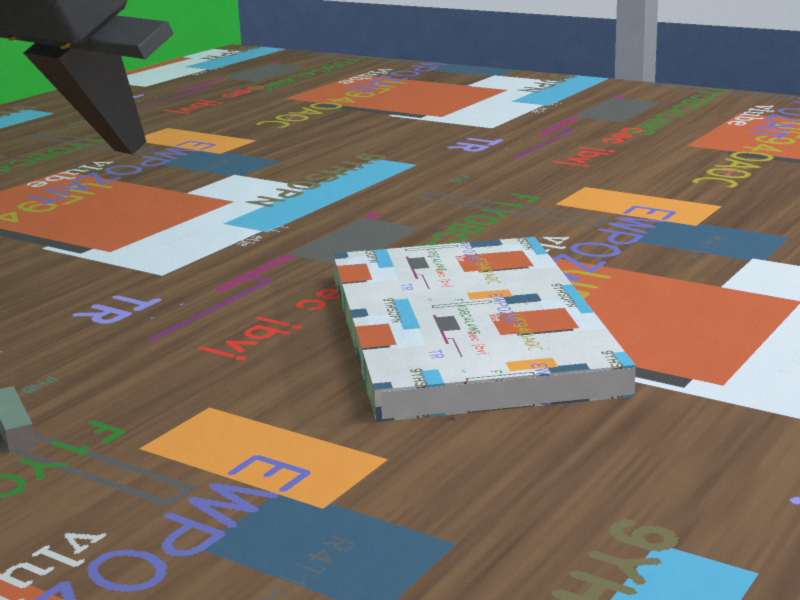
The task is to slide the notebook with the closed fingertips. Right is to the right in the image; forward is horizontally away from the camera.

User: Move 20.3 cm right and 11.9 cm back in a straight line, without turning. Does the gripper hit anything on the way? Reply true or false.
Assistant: false
